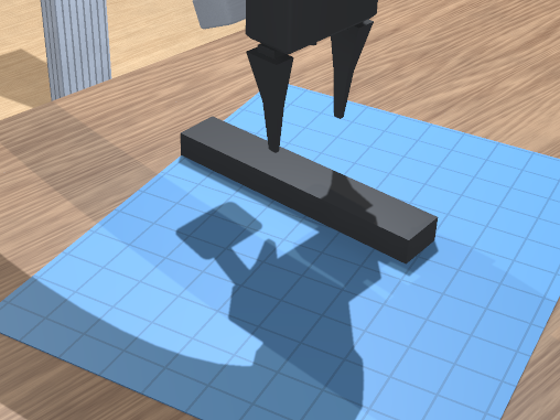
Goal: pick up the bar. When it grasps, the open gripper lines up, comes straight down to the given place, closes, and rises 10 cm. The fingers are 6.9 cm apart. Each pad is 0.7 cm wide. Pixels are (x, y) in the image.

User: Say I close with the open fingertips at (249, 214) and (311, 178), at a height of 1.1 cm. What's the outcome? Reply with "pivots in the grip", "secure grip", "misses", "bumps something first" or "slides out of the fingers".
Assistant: bumps something first
